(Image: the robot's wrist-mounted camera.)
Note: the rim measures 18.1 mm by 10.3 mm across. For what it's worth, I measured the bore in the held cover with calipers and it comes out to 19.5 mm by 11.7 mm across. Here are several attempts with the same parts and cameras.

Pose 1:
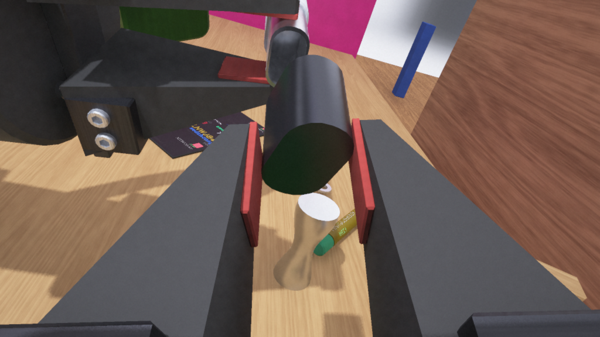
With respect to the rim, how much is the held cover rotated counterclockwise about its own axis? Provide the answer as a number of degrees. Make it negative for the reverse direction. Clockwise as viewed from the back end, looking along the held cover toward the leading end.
-16
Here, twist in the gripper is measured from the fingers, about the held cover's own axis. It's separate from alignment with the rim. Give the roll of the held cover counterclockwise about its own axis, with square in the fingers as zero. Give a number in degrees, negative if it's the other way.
-30
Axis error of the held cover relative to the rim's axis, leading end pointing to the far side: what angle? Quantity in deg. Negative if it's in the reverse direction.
-6

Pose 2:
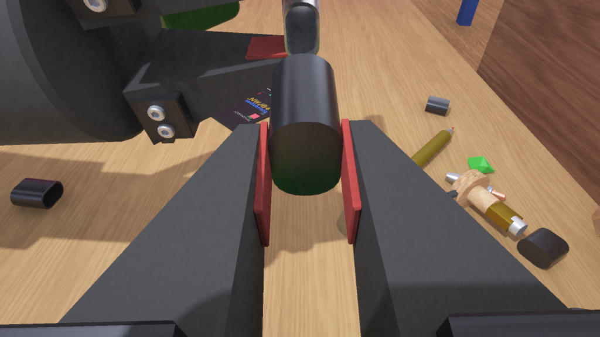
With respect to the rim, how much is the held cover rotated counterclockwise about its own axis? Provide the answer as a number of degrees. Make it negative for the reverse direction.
0
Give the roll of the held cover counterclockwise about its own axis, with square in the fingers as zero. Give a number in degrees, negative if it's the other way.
0
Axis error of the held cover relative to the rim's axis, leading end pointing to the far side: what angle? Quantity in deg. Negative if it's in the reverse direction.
0

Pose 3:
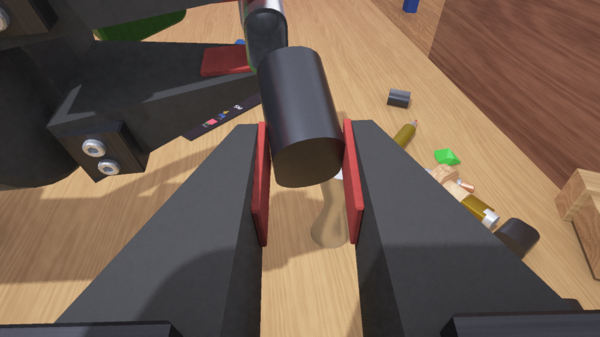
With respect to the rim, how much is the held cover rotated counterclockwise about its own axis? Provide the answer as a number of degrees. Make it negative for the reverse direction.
2
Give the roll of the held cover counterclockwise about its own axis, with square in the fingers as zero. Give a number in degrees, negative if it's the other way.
-2
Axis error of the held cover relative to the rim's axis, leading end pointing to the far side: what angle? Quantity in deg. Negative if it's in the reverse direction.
-14

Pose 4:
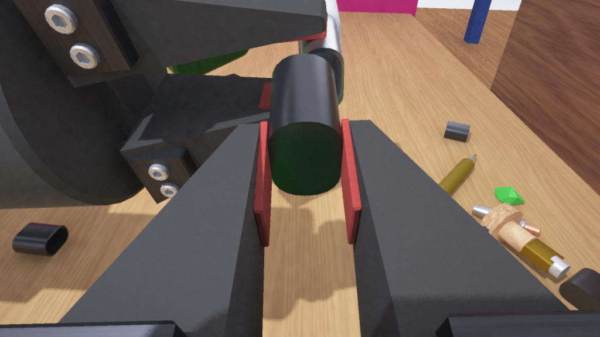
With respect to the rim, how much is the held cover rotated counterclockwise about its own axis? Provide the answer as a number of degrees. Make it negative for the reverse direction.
-2
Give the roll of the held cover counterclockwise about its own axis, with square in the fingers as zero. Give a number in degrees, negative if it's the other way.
0
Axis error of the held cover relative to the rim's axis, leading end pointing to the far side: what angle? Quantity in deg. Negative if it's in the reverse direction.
-3

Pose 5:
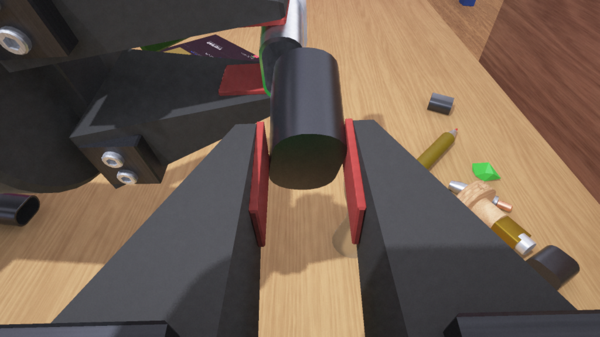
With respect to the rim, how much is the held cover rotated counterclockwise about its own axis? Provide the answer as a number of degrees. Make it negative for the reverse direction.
-10
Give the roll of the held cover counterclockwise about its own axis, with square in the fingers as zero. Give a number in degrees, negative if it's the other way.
-10
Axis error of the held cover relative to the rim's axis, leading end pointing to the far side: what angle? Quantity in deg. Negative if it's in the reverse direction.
-8

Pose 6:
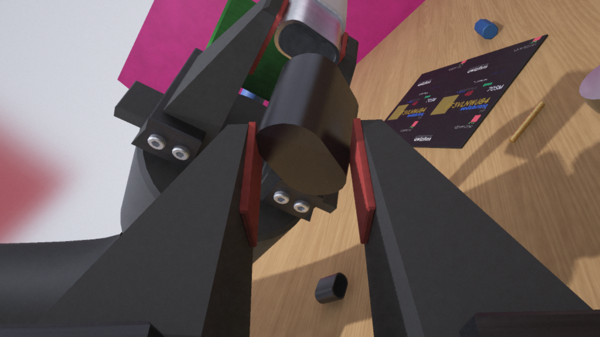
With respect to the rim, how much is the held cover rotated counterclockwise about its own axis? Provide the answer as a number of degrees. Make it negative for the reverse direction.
-27
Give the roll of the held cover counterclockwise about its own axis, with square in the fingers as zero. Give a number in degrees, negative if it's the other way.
29
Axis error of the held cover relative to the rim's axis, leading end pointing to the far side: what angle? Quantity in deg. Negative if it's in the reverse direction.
-8

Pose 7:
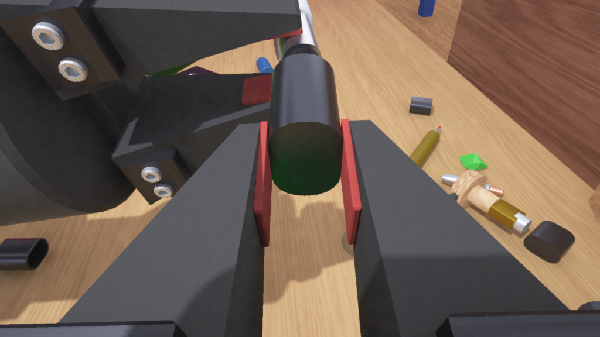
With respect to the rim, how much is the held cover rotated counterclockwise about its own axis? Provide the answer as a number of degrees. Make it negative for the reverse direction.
-2
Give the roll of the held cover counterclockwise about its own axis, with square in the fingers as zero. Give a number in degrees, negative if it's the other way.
0

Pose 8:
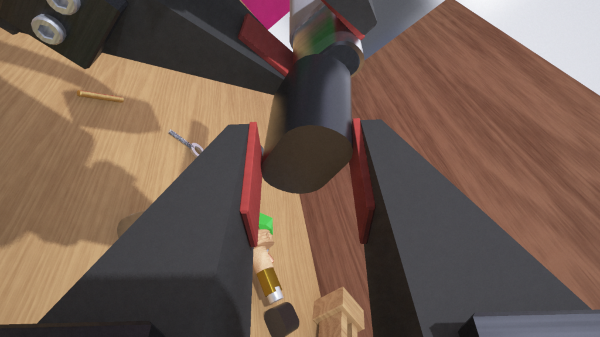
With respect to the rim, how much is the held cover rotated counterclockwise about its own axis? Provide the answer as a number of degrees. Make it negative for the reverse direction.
20
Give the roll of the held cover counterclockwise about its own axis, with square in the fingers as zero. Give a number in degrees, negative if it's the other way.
-30
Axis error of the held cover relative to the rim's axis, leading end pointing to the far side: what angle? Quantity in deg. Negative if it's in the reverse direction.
-1
